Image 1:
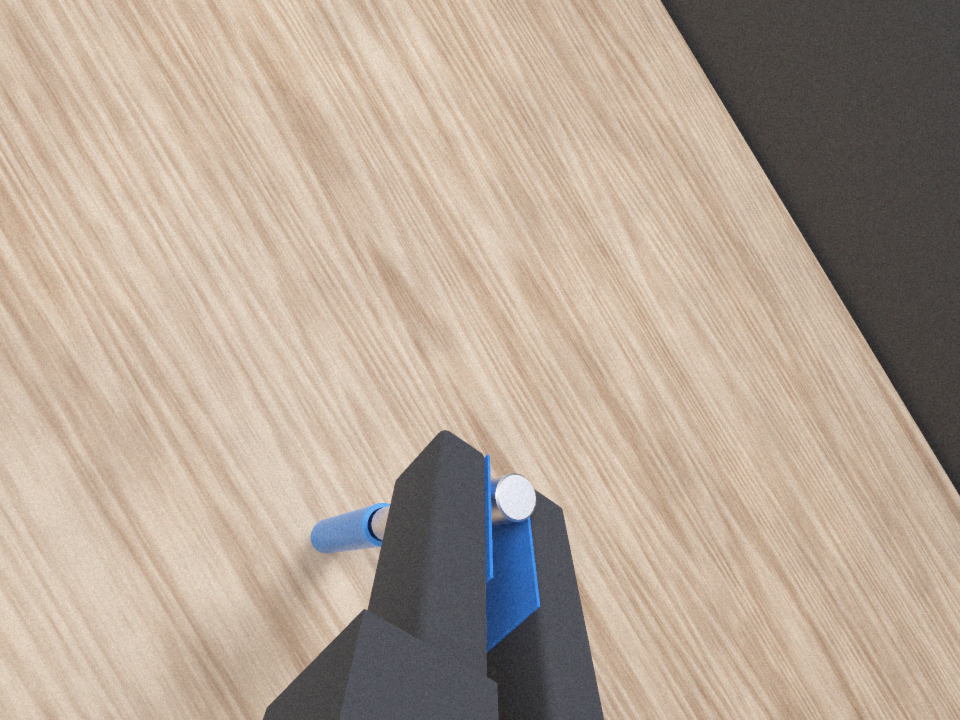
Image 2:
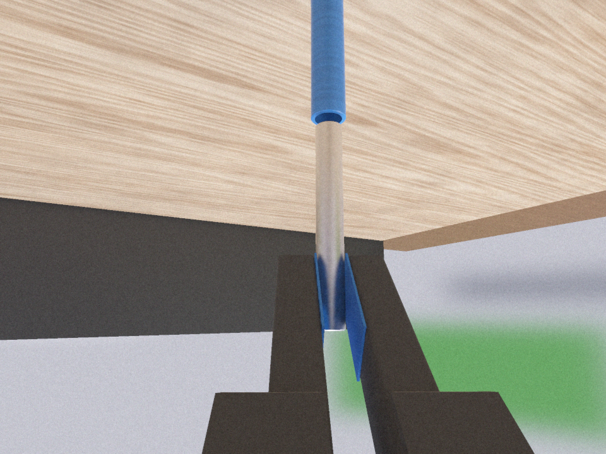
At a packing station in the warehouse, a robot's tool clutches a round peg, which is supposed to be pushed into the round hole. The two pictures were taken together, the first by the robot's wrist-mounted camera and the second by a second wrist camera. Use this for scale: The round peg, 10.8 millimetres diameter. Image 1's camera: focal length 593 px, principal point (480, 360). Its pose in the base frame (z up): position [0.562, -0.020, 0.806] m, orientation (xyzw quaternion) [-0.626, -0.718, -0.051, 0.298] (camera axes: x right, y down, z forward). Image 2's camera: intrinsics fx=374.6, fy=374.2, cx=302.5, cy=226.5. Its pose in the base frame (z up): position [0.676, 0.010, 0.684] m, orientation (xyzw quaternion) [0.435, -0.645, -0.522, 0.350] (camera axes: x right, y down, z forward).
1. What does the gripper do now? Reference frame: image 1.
It's lined up and straight, so push it straight in.
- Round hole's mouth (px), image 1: (383, 524)
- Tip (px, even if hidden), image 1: (386, 523)
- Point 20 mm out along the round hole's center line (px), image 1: (406, 519)
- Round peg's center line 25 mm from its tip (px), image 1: (416, 517)
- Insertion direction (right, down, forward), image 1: [-0.49, 0.30, 0.82]
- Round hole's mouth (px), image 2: (328, 119)
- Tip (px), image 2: (328, 126)
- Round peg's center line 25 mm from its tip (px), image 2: (329, 184)
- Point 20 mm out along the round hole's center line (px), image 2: (329, 165)
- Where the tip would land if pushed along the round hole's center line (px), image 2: (328, 119)
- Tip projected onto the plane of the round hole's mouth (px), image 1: (383, 524)
